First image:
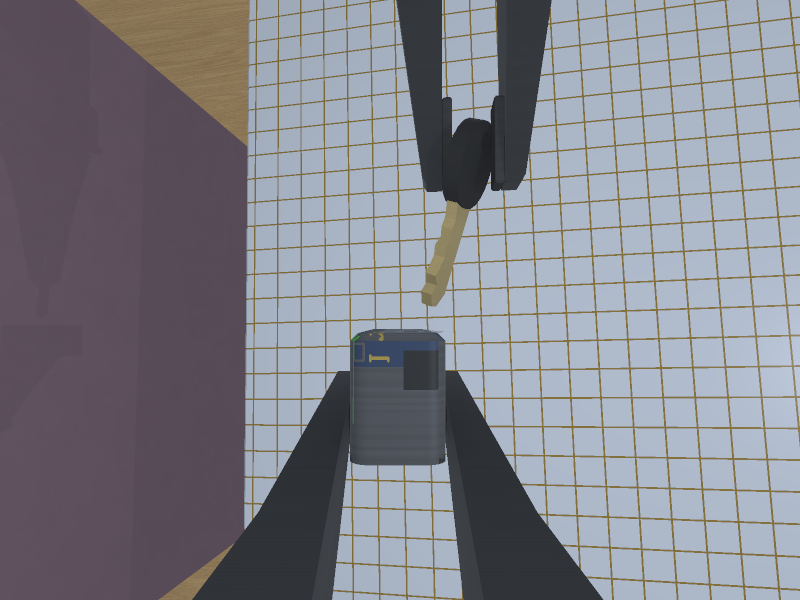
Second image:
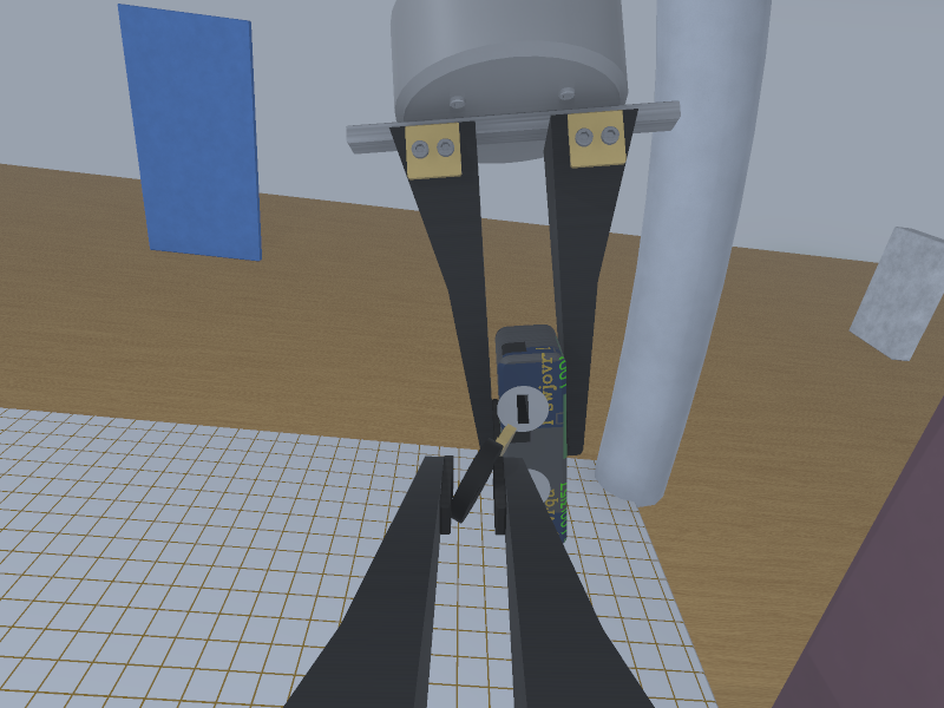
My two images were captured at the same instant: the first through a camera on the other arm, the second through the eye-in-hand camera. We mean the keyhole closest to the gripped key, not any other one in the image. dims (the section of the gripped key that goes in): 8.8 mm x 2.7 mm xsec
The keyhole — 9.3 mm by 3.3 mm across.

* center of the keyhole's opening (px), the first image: (410, 331)
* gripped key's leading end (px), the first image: (429, 304)
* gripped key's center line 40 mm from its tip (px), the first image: (478, 134)
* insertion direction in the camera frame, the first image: [0.00, 1.00, -0.03]
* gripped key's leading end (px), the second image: (509, 433)
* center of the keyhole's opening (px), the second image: (522, 409)
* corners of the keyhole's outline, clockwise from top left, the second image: (516, 394), (528, 394), (529, 423), (517, 423)
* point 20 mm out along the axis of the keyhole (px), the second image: (528, 445)
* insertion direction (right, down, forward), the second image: [0.01, -0.39, 0.92]
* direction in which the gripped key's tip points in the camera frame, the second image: [0.29, -0.20, 0.94]
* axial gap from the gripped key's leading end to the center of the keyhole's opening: 6 mm
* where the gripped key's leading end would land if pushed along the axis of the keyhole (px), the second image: (508, 422)
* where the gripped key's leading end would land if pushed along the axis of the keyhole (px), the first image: (429, 331)
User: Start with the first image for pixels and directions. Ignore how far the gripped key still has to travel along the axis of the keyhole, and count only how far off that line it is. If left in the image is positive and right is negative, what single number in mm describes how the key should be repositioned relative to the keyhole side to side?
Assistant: +4 mm
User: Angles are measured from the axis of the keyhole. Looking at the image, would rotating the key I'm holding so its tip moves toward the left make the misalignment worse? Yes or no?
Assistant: Yes
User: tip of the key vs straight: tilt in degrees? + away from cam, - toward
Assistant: +11°
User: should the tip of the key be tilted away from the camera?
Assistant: no
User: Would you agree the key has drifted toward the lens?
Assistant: No
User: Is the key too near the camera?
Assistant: No
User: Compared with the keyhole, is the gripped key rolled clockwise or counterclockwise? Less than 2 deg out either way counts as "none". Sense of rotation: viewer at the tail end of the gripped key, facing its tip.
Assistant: clockwise
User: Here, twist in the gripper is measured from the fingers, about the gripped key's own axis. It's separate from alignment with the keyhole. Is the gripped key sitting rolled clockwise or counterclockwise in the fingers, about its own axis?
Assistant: clockwise
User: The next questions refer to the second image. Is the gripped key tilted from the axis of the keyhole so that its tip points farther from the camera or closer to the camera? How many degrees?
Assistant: farther, 13 deg
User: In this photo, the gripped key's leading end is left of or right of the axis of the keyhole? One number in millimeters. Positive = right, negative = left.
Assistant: -5
